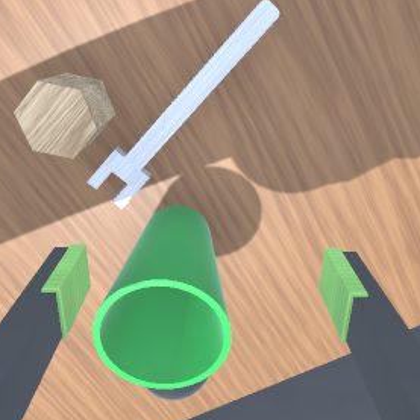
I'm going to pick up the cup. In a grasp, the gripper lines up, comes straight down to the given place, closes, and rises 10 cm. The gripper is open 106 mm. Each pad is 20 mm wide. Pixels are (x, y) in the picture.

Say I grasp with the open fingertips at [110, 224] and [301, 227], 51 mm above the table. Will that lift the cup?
No
